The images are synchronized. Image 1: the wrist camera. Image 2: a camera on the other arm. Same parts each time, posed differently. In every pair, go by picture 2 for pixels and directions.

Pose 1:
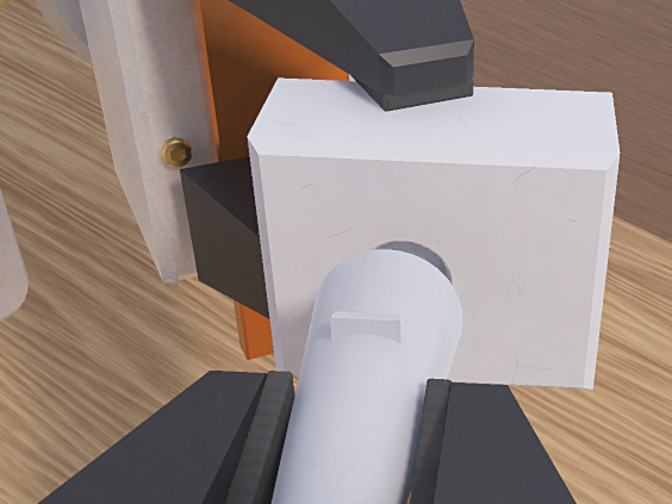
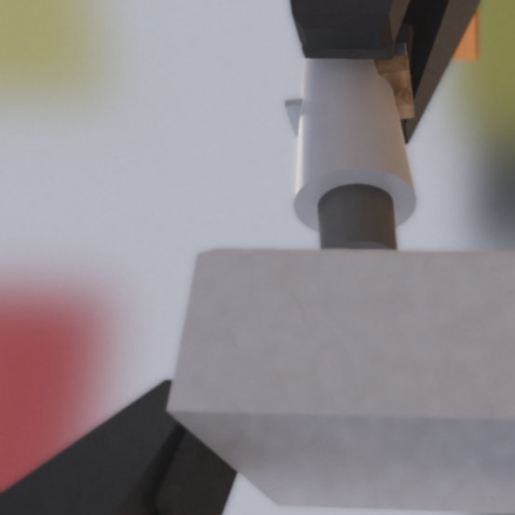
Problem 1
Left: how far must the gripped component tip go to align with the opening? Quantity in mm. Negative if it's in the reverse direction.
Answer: -4.2

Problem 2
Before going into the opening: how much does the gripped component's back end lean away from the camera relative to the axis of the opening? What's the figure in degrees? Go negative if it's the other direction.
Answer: +2

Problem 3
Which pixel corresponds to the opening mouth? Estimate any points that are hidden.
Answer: (393,317)

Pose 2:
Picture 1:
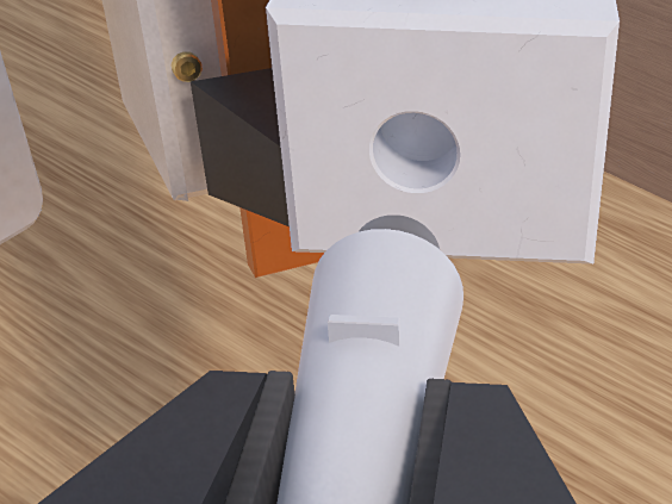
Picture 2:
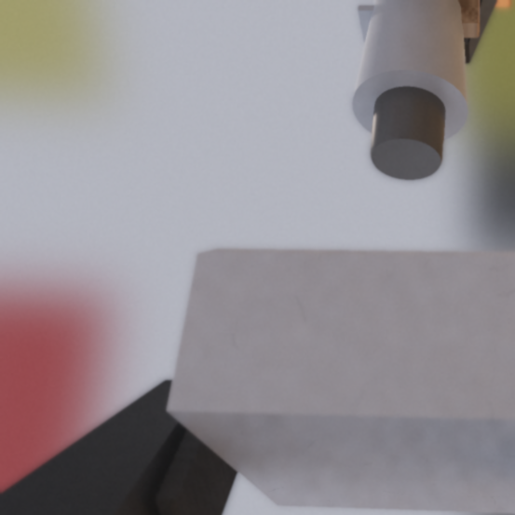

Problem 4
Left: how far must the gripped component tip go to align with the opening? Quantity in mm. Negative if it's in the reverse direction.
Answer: 0.0

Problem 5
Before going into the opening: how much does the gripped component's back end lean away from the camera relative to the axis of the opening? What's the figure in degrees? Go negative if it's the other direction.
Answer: -1

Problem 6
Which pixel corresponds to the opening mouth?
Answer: (393,317)

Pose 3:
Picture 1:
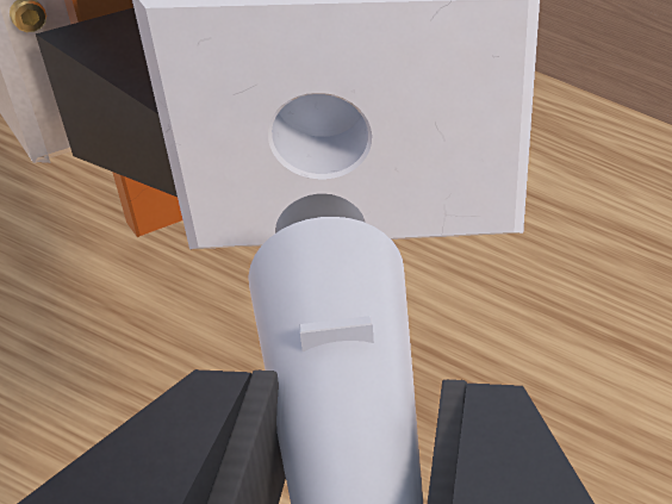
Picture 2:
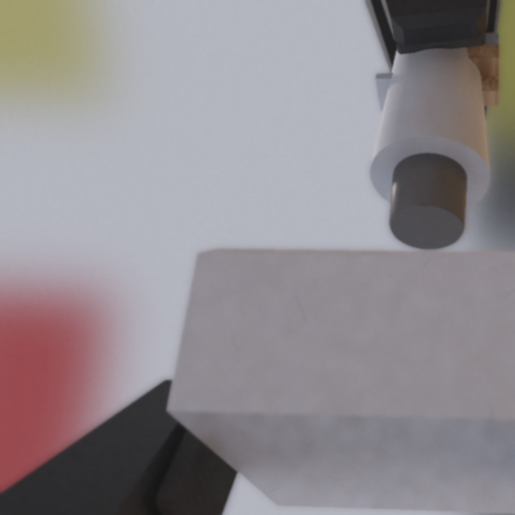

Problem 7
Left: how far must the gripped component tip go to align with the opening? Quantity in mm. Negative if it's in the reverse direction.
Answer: +2.9

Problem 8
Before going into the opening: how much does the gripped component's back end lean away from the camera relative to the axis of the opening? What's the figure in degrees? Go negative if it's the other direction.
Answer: +5

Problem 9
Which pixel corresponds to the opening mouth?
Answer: (393,317)

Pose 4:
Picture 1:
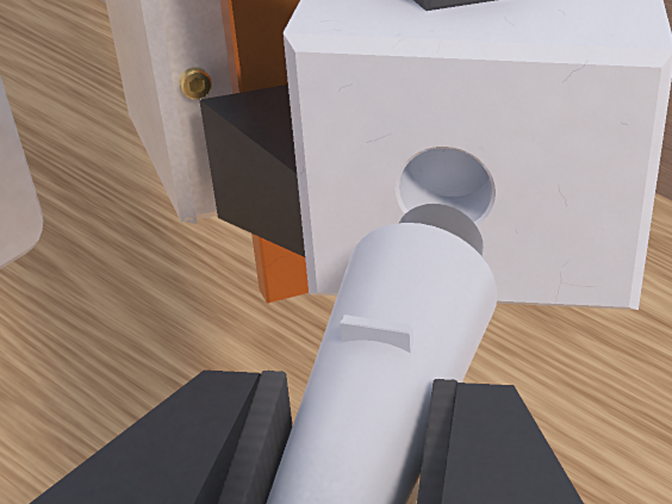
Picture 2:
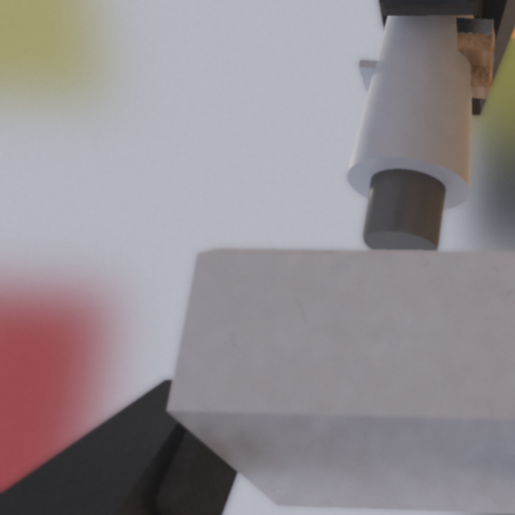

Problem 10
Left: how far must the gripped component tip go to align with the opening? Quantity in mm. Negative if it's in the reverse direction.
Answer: +0.1

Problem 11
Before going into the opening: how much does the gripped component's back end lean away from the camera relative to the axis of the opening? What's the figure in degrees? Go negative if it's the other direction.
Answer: -10

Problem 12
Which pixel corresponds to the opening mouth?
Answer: (393,317)
